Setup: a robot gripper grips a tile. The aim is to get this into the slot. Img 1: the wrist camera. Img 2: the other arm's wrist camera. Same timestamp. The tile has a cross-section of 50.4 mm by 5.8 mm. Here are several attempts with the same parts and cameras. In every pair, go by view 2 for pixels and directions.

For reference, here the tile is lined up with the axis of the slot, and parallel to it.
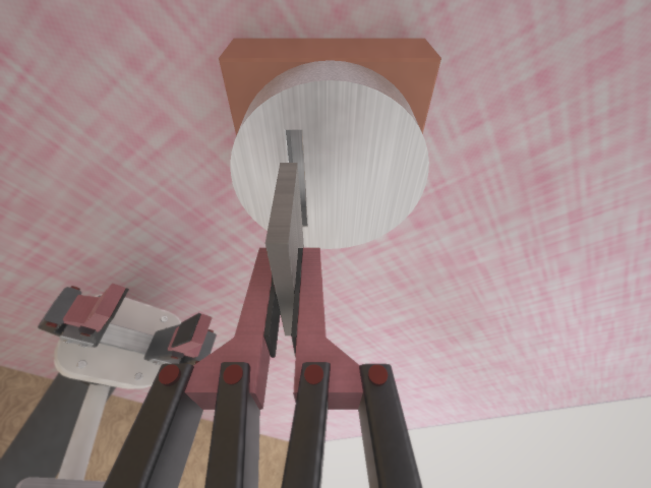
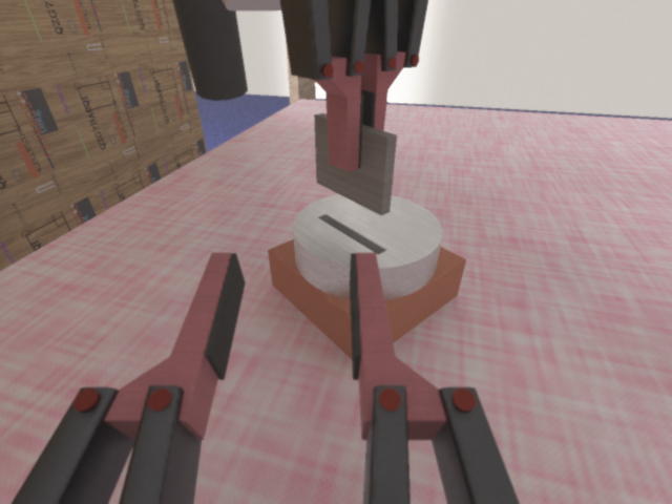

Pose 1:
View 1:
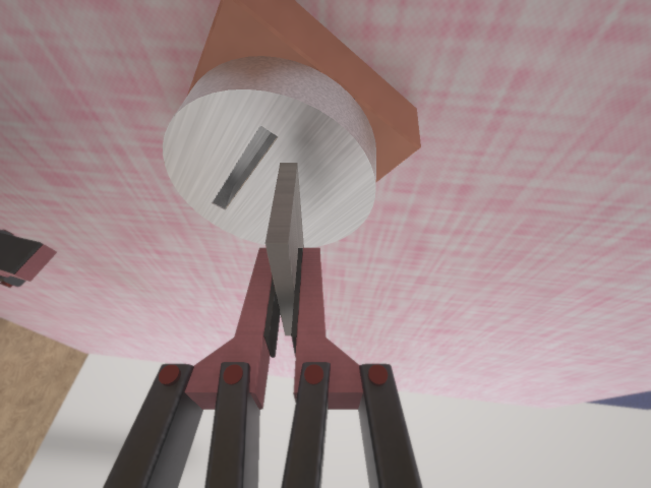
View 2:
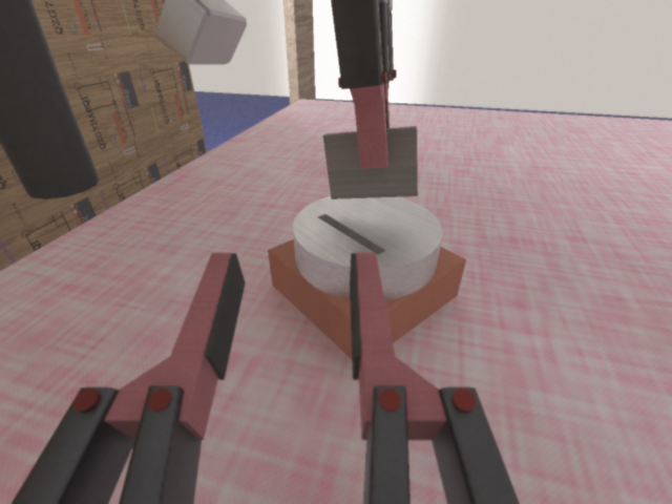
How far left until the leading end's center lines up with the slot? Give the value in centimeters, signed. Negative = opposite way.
+1.29
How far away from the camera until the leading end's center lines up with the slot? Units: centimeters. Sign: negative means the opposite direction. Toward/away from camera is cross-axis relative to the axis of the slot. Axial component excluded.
-2.12
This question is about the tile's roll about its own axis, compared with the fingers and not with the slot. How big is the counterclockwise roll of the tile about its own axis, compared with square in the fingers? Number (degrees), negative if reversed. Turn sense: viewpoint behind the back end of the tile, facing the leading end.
0
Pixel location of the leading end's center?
(373, 196)
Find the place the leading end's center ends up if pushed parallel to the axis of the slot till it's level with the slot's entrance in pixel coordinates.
(372, 214)
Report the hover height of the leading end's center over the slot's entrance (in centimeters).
1.22 cm

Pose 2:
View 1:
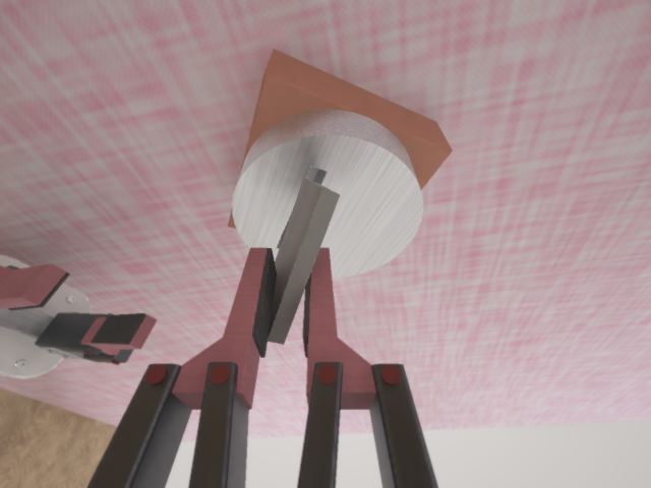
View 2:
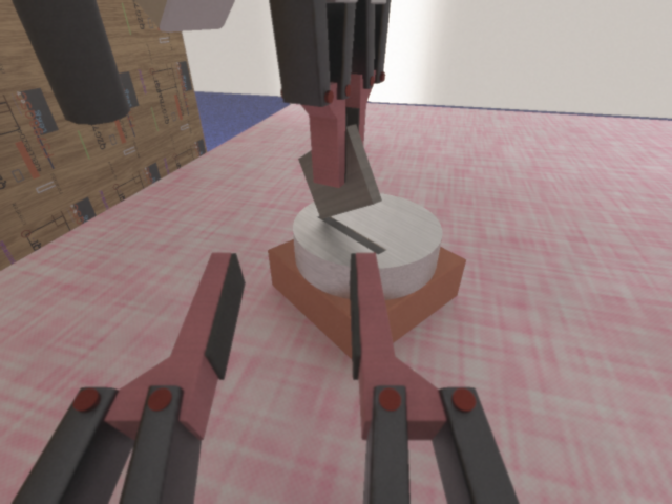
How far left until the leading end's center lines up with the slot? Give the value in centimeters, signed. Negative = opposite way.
-0.08
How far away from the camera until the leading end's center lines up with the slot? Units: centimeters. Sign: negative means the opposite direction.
+0.25
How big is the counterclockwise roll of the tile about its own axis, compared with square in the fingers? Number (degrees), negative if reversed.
-21
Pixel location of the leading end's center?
(348, 211)
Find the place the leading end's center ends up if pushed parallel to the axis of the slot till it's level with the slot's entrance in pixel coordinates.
(347, 234)
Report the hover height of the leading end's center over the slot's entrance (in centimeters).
1.44 cm

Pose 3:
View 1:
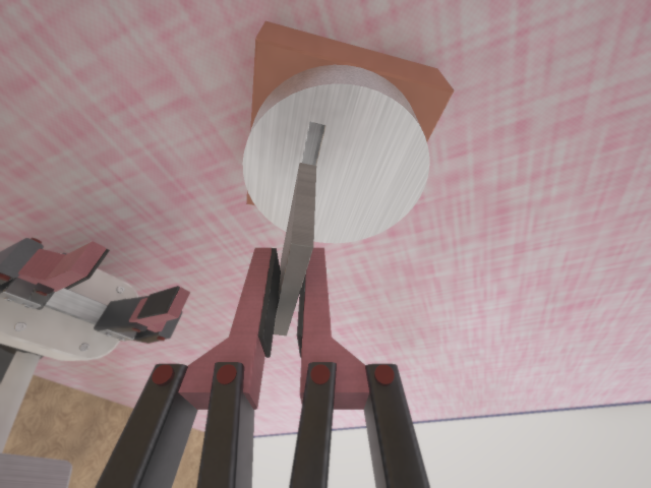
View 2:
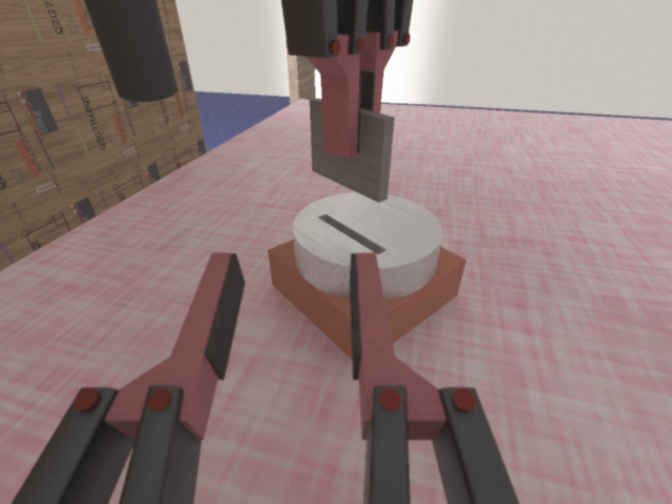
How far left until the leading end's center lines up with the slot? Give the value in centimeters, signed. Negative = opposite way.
-0.19
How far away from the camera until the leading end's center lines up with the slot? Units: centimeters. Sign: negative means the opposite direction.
+0.18
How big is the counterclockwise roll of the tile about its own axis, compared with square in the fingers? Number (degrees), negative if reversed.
-13
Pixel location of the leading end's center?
(346, 184)
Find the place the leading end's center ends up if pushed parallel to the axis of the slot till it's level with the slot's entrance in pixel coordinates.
(345, 233)
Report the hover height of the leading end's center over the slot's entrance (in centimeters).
2.94 cm

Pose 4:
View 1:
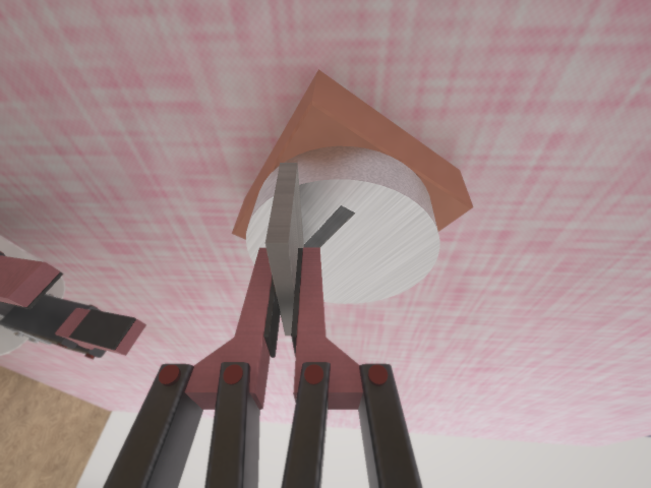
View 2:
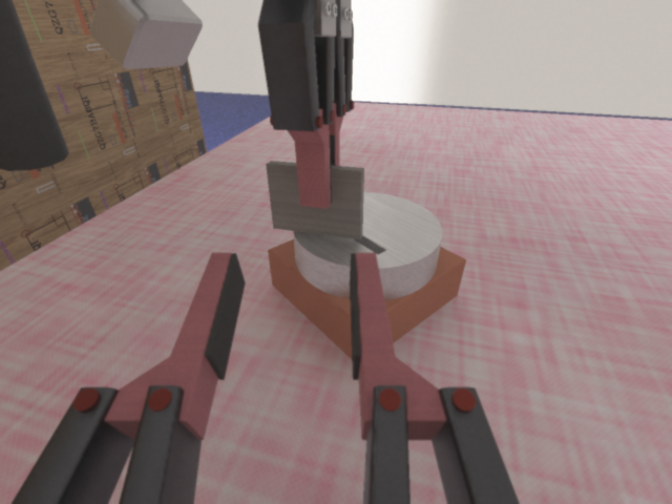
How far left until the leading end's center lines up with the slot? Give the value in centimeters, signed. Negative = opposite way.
-1.79
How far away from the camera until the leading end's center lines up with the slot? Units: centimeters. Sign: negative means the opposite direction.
+0.15
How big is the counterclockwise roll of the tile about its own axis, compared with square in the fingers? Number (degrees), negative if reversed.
0
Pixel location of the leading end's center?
(316, 231)
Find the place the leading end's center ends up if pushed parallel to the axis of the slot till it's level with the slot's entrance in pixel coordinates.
(317, 233)
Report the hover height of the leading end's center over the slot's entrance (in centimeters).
0.13 cm
